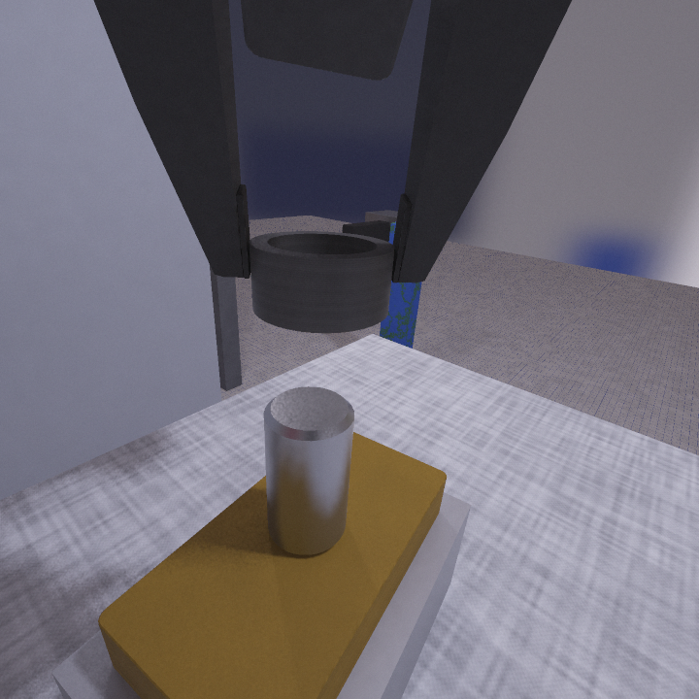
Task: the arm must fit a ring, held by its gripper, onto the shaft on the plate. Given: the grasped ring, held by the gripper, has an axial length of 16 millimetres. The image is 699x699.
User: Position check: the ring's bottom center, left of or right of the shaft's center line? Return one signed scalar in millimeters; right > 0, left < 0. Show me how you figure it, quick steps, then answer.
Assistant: Bottom at (321, 307), shaft at (309, 406)
Gap along the axis ≈ 27.6 mm
Pushed straight on, it lands at (318, 400)
Its miss has a component of 8.5 px right
Scale that way ≈ 3.63 px/mm
Offset = 8.5 / 3.63 = 2.3 mm
Final answer: 2.3

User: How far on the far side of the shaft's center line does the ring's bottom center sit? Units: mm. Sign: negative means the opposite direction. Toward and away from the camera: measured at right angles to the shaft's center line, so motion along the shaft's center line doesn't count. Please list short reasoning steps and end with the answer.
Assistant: Bottom at (321, 307), shaft at (309, 406)
Gap along the axis ≈ 27.6 mm
Pushed straight on, it lands at (318, 400)
Its miss has a component of 5.9 px farther from the camera
Scale that way ≈ 2.01 px/mm
Offset = 5.9 / 2.01 = 2.9 mm
Final answer: 2.9

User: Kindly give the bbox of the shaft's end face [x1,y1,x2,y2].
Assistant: [270, 386, 348, 430]

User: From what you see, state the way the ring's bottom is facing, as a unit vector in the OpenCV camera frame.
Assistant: [-0.05, 0.90, 0.42]

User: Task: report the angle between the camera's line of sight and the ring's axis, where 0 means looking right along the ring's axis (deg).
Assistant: 71 deg
